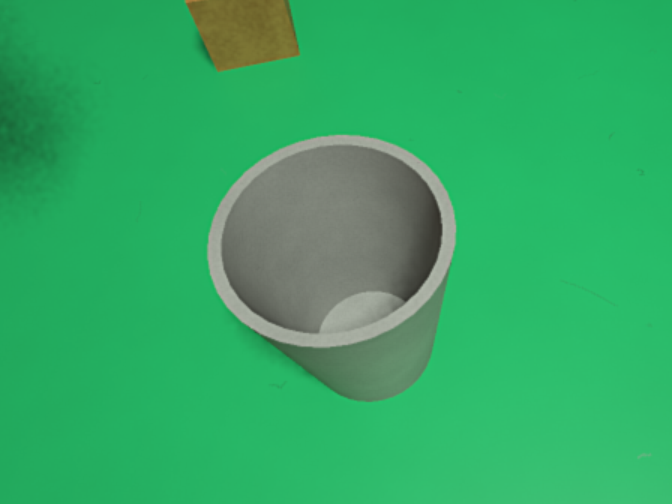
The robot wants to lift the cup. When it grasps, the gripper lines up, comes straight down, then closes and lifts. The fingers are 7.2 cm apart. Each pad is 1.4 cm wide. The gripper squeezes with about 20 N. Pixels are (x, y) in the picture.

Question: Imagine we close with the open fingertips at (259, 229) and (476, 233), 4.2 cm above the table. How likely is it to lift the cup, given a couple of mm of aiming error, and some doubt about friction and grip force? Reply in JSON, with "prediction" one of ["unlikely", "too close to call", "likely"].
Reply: {"prediction": "too close to call"}
